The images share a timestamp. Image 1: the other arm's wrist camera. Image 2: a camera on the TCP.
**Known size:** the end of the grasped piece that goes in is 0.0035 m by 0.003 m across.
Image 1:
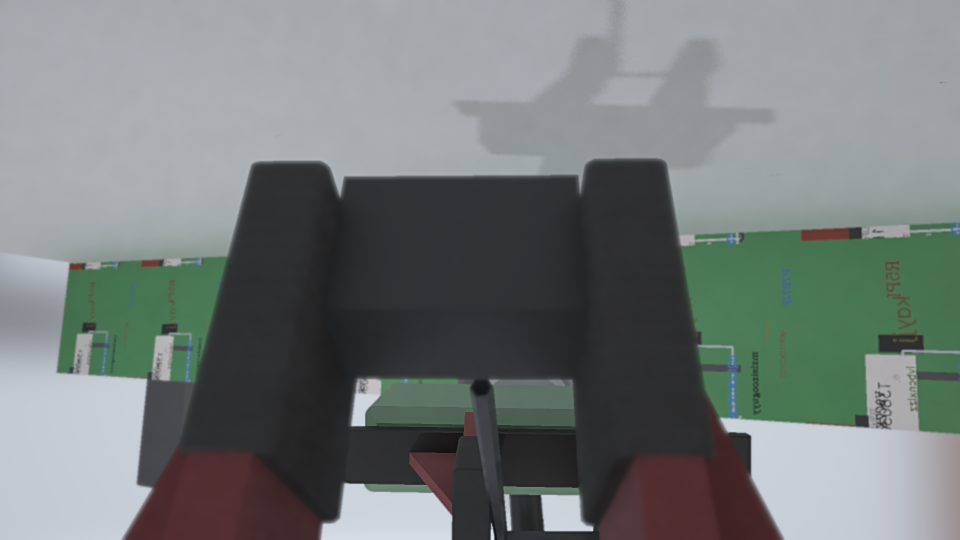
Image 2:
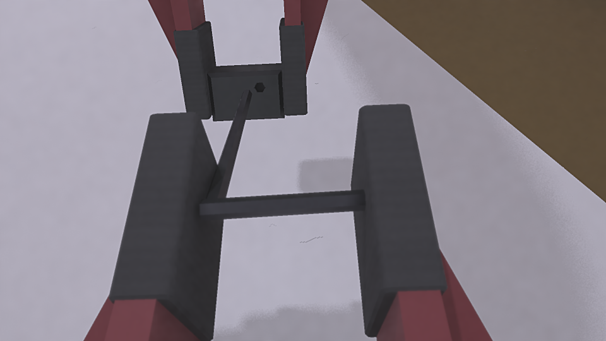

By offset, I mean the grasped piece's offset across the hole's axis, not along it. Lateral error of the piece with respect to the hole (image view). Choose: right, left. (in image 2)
Left
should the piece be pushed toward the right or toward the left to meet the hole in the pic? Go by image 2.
toward the right
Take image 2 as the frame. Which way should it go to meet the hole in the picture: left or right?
Right
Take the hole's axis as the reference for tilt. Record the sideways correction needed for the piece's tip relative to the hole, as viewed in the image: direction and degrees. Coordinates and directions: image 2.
Right, 2°
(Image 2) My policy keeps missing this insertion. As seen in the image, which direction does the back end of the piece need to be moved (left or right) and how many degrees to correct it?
Left, 2 degrees
